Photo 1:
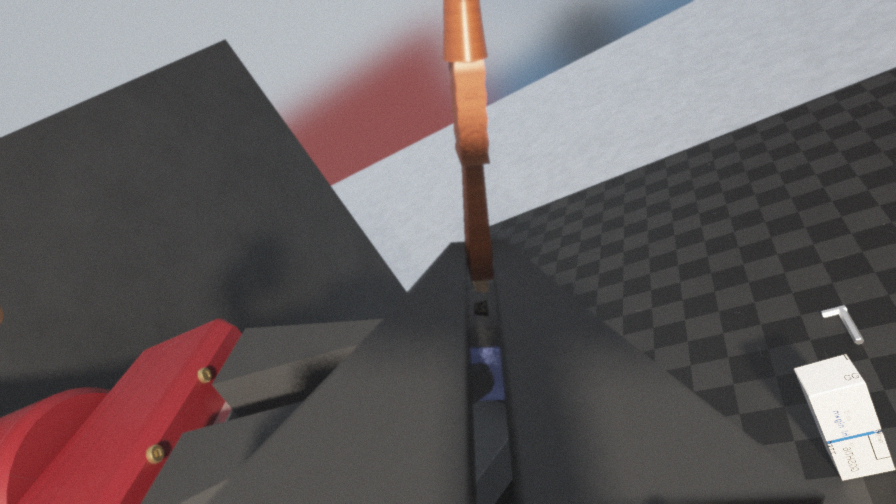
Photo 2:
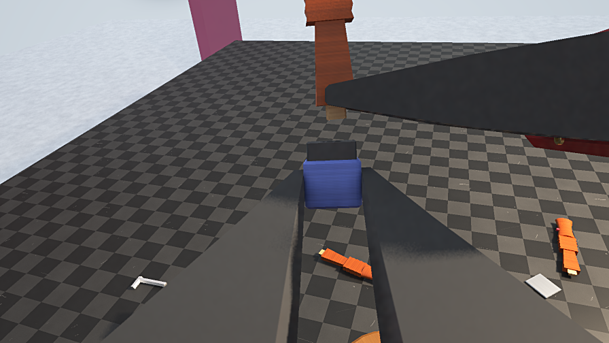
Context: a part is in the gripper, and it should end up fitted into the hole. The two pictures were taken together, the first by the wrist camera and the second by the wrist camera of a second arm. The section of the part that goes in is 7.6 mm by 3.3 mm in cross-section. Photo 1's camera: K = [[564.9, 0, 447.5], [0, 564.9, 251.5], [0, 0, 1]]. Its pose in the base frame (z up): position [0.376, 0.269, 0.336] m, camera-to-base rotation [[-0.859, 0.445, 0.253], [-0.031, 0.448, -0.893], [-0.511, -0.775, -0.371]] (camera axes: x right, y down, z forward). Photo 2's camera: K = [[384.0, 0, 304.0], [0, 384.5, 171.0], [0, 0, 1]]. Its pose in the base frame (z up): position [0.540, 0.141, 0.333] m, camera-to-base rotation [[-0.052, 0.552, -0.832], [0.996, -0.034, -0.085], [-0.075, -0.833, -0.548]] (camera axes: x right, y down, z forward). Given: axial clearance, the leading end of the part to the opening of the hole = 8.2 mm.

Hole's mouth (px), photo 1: (481, 308)
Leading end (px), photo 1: (480, 286)
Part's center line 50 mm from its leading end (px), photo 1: (467, 89)
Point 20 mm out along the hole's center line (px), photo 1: (476, 241)
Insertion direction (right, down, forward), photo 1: [0.08, 0.89, 0.44]
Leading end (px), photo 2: (337, 119)
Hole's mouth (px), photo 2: (331, 141)
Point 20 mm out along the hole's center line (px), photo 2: (329, 87)
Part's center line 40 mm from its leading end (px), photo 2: (328, 7)
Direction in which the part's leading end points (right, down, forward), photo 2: [0.09, 0.99, 0.13]
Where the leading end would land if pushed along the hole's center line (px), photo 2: (337, 141)
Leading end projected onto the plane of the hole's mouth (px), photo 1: (482, 313)
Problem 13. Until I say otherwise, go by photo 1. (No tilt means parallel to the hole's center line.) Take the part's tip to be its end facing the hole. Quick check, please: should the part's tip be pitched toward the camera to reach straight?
No
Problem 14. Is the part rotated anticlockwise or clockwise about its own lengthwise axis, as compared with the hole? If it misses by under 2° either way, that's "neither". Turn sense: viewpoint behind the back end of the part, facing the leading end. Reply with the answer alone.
Anticlockwise
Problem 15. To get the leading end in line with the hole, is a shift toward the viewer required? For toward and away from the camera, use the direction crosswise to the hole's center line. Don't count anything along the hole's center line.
No
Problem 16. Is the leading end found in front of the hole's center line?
Yes
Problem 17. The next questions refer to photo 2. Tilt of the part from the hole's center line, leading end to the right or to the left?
Right
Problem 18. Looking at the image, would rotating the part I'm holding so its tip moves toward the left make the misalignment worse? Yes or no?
No
